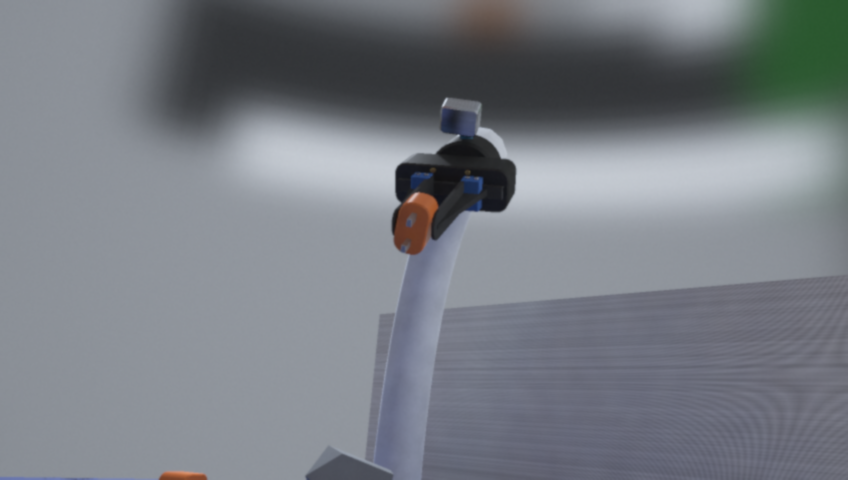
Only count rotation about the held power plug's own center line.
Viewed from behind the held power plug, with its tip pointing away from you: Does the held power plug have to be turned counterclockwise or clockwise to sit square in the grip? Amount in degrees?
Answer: clockwise, 12°
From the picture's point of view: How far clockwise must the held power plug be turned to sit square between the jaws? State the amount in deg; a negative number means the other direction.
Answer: -12
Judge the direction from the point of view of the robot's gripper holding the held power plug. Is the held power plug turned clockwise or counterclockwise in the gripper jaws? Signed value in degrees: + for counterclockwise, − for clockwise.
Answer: 12
